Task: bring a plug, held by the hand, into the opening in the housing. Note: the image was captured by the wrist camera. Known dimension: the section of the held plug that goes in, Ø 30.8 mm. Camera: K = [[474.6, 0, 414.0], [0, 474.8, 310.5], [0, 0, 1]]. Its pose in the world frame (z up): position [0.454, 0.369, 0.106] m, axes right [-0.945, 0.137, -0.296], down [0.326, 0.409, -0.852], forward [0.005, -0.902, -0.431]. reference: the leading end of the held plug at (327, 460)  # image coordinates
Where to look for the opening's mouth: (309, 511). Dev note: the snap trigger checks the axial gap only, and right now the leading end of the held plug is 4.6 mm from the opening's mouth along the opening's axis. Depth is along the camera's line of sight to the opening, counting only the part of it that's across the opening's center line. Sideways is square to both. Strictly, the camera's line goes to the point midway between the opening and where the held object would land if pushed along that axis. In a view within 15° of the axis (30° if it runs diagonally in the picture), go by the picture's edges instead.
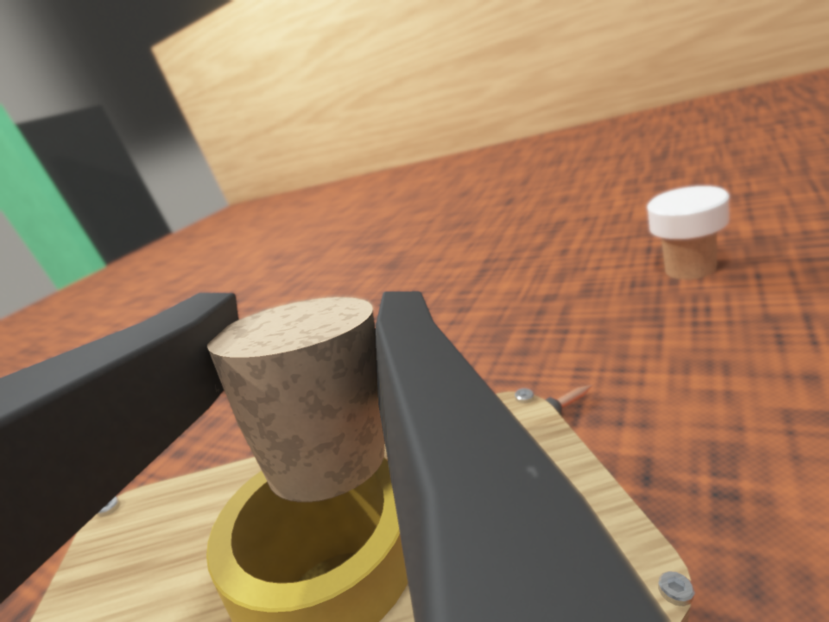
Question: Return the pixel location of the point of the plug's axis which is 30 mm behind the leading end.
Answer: (295, 335)
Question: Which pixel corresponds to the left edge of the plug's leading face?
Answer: (268, 481)
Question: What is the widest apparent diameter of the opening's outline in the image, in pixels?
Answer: 164 px
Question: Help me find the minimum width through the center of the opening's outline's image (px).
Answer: 110 px
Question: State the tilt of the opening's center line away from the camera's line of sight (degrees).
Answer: 47°
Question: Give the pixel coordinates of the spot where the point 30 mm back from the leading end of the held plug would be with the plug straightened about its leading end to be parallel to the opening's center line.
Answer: (293, 343)
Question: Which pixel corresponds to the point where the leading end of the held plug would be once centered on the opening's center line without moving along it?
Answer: (303, 495)
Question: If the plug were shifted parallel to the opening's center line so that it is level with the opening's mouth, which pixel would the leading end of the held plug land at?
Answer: (332, 476)
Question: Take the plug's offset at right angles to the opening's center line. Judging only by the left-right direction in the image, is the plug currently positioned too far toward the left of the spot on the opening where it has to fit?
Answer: No
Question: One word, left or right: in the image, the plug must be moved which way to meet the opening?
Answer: left
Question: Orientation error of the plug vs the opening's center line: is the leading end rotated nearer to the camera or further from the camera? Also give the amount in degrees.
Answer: Nearer, 7°
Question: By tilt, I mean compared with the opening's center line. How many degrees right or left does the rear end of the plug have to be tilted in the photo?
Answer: 2° left.
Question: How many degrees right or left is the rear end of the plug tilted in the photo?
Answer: 2° right.
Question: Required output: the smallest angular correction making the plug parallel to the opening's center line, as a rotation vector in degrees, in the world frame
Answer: [-7, 0, -1]
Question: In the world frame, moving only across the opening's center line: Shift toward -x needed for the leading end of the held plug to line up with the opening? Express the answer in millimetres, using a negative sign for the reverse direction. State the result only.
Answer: -5
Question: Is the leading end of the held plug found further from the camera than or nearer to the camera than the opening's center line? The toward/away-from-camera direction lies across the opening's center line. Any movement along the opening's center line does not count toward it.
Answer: Further
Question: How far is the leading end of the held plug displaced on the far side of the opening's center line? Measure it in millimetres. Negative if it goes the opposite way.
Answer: 7
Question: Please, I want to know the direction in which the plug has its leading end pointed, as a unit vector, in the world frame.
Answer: [0.16, 0.13, -0.98]
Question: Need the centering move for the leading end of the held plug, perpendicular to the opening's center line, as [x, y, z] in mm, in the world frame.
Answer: [4.5, 8.8, 0.8]
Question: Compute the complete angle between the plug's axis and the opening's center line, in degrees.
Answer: 7°
